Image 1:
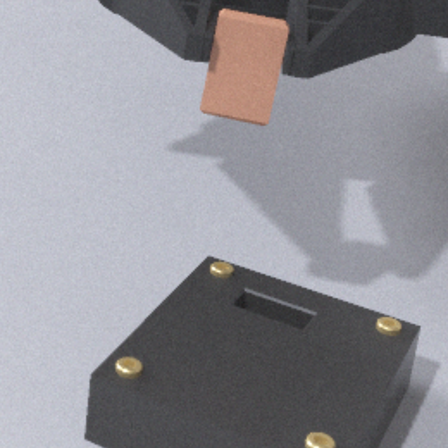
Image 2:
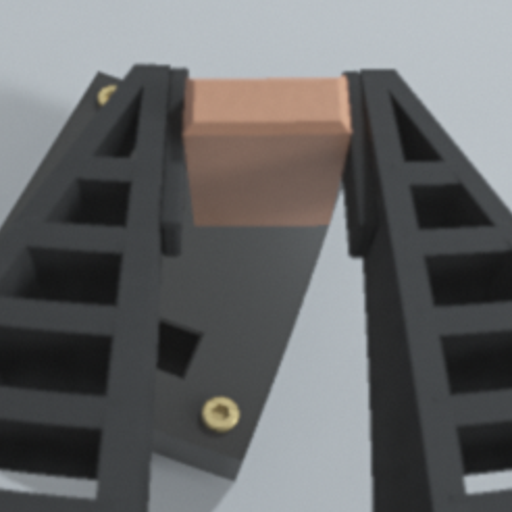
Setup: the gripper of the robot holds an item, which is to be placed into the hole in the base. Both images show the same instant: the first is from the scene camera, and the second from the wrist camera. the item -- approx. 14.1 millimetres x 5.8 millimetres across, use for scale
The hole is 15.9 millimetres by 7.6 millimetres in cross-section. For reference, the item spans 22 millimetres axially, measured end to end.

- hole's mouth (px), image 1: [273, 308]
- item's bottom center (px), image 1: [233, 117]
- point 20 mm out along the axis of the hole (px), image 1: [285, 225]
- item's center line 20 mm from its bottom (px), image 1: [252, 24]
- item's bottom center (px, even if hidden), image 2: [262, 204]
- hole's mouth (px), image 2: [141, 336]
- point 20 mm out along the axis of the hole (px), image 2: [138, 281]
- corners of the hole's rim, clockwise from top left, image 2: [103, 297], [200, 334], [181, 377], [82, 338]
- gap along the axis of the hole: 43 mm
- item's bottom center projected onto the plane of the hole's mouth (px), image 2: [234, 345]
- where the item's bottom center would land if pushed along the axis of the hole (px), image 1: [209, 296]
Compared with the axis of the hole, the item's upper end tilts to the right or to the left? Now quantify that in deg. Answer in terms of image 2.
left, 4 deg
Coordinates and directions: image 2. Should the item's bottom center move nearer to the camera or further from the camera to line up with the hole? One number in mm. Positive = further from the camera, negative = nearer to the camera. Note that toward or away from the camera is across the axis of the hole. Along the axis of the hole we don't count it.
0
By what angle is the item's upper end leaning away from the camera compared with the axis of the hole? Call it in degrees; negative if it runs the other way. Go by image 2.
-6
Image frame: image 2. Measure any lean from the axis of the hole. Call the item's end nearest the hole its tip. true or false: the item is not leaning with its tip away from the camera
false
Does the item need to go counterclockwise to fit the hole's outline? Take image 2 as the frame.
No
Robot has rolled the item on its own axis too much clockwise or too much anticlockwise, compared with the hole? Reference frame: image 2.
anticlockwise
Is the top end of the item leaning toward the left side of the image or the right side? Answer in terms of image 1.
Right side
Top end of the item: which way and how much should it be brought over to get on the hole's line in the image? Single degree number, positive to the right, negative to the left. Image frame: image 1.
-4°
